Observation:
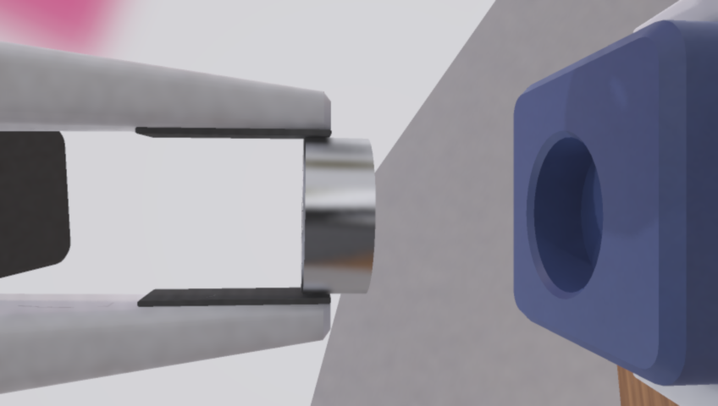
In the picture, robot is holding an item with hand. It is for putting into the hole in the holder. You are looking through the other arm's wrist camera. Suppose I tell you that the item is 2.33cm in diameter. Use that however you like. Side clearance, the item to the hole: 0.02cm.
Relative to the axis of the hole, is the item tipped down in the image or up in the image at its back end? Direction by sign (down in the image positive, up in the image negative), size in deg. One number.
-1

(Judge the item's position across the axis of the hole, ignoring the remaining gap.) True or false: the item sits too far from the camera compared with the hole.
True

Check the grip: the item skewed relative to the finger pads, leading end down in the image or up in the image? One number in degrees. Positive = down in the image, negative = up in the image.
+1

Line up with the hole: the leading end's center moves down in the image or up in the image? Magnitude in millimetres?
Up, 0.1 mm

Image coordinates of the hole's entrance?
(559, 214)

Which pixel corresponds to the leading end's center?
(365, 216)

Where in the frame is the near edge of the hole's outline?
(599, 214)

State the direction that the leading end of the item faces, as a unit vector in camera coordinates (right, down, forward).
[0.99, 0.02, 0.11]

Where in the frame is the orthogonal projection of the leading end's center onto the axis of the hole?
(366, 215)

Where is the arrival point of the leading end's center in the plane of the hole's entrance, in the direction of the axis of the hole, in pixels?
(553, 215)

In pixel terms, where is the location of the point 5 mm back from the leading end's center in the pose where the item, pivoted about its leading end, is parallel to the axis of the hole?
(332, 216)

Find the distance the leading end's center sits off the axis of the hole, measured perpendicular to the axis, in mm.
2.1 mm

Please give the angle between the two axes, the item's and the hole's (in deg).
1 degree
